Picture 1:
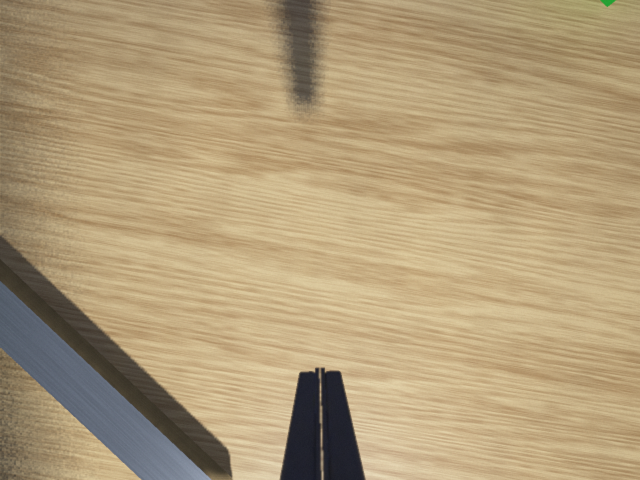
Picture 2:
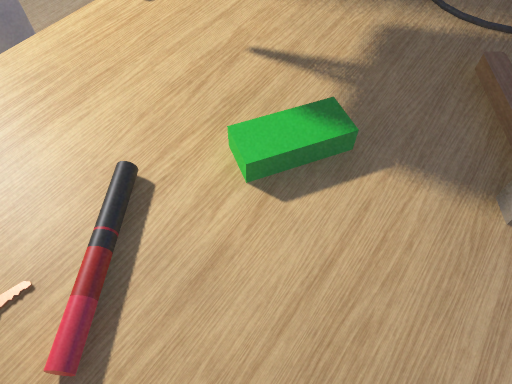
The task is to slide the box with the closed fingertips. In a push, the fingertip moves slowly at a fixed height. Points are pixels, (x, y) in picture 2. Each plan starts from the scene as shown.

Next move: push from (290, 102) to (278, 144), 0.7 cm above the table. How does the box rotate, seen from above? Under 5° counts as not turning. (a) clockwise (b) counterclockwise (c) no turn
b

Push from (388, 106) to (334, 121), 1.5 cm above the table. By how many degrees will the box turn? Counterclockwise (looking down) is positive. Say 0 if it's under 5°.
0

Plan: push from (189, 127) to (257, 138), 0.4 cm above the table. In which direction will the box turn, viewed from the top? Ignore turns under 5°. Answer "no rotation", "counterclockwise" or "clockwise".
counterclockwise

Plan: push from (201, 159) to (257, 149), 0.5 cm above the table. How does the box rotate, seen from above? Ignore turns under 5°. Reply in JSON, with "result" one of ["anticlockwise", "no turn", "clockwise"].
{"result": "no turn"}

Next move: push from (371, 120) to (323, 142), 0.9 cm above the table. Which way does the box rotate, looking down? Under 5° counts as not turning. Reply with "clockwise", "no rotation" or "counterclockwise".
clockwise

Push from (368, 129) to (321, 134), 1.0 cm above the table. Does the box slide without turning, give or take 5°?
Yes.

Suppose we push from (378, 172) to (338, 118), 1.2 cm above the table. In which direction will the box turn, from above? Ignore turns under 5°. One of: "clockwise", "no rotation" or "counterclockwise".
counterclockwise

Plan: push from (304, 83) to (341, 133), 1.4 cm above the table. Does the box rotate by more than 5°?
Yes

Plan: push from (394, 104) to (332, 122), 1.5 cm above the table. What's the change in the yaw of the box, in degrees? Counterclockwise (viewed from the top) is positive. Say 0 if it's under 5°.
0

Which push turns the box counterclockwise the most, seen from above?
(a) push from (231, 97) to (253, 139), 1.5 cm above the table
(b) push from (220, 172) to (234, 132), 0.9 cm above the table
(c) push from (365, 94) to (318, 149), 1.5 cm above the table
(a)

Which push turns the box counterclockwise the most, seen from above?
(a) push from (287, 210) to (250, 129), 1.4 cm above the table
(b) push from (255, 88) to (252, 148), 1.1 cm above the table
(b)
